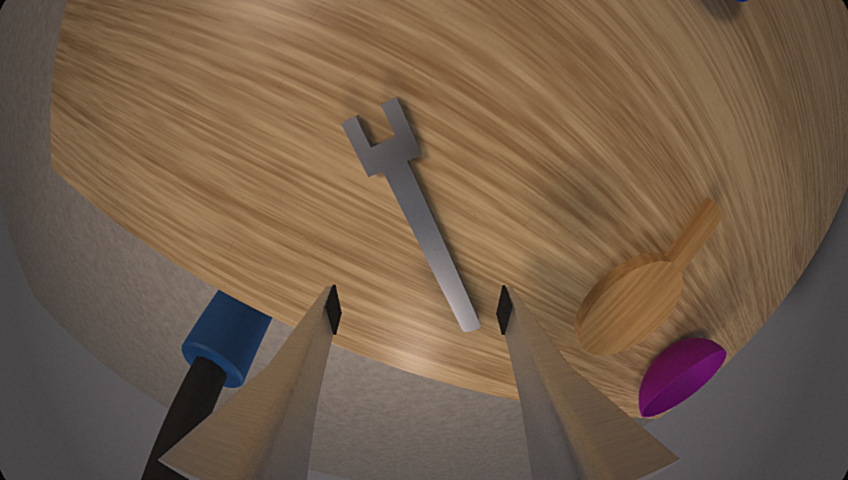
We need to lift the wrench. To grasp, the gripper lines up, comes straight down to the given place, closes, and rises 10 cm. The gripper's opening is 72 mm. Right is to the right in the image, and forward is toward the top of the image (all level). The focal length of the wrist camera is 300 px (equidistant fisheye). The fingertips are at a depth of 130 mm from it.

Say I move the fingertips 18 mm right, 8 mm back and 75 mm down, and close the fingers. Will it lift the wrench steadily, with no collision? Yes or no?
Yes

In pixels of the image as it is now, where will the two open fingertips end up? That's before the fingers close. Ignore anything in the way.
(392, 231) and (499, 232)

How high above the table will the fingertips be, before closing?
4 mm

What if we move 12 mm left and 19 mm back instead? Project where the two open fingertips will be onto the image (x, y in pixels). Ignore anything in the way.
(322, 325) and (468, 328)

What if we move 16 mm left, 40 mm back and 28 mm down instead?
(334, 315) and (453, 317)

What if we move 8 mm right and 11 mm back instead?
(359, 316) and (511, 315)

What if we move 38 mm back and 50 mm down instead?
(364, 290) and (474, 290)

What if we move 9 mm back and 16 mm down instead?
(348, 290) and (489, 291)

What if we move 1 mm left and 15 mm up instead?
(330, 322) and (504, 323)

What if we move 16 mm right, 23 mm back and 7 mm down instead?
(379, 323) and (518, 321)

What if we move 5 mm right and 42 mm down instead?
(363, 247) and (491, 248)
